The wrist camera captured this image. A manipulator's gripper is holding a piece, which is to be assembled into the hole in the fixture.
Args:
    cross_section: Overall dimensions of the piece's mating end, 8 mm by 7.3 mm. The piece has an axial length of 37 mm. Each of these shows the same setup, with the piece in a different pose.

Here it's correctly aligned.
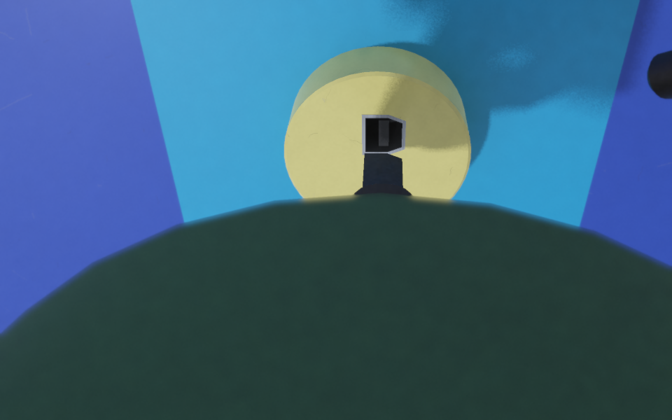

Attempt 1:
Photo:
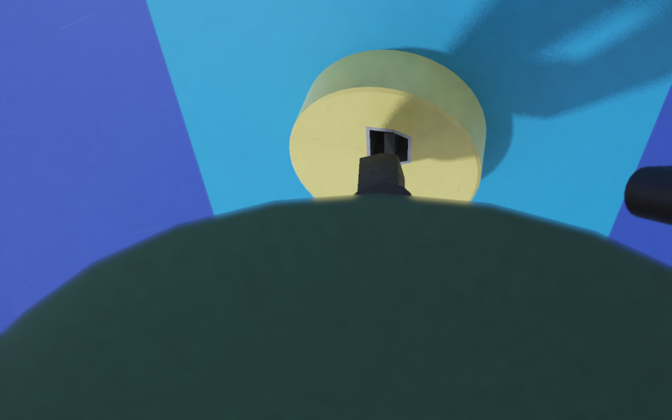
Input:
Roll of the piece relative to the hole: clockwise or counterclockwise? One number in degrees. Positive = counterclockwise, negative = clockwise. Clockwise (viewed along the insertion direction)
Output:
15.6
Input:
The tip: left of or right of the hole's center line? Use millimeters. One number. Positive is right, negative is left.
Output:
0
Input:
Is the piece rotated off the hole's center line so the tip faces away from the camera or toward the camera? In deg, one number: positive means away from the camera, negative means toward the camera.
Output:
12.1
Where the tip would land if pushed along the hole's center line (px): x=389, y=147
